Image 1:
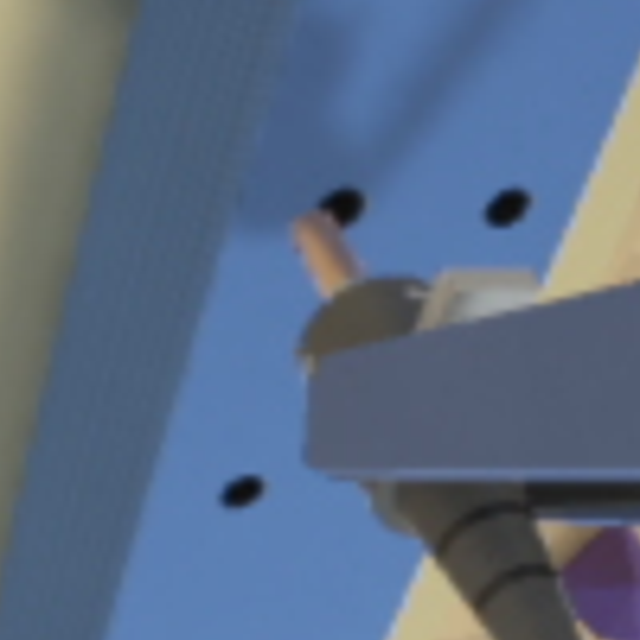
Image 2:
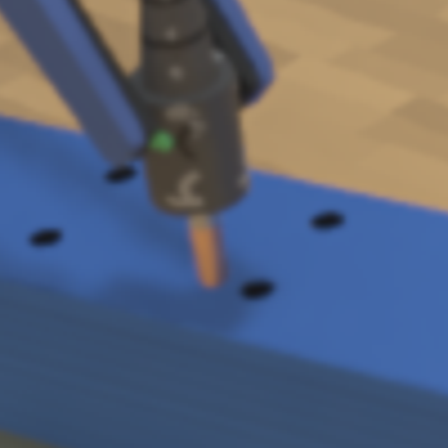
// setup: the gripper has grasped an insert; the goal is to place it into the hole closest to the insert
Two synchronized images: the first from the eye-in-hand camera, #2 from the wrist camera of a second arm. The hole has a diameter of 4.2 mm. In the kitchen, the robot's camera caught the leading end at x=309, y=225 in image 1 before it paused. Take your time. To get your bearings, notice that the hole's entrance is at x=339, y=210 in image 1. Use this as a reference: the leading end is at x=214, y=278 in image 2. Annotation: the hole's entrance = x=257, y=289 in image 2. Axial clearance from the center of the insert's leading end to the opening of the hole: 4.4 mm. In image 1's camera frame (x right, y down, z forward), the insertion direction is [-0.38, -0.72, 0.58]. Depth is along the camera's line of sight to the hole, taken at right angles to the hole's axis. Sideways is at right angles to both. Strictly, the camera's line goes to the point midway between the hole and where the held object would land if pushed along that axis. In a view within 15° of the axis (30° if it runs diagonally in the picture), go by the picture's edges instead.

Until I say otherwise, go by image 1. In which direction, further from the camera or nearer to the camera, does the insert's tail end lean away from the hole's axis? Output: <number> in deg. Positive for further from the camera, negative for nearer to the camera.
0.3

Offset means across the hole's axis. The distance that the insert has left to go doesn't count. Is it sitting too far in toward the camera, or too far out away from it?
Too far in toward the camera

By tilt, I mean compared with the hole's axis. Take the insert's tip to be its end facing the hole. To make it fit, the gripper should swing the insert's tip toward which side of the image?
Left

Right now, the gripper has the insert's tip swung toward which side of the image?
Right
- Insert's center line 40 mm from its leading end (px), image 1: x=532, y=626
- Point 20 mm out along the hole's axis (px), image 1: x=452, y=371
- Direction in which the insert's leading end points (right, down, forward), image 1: [-0.34, -0.75, 0.56]
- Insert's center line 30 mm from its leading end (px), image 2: x=176, y=52
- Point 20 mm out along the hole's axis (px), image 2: x=233, y=141
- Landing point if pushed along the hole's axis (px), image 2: x=220, y=310
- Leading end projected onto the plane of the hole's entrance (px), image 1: x=286, y=192

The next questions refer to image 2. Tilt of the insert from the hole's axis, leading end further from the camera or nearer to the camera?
Further

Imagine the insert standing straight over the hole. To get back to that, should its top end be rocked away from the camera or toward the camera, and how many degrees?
Away from the camera, 3.3 degrees.

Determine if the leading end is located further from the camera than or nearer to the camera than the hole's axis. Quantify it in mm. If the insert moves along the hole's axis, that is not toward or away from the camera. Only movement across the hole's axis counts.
Nearer, 3.0 mm

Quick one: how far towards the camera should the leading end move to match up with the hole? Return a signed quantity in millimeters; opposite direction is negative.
-3.0

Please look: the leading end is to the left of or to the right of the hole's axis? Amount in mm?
Left, 4.7 mm

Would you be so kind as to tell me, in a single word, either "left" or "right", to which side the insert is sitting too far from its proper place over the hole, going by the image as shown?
left
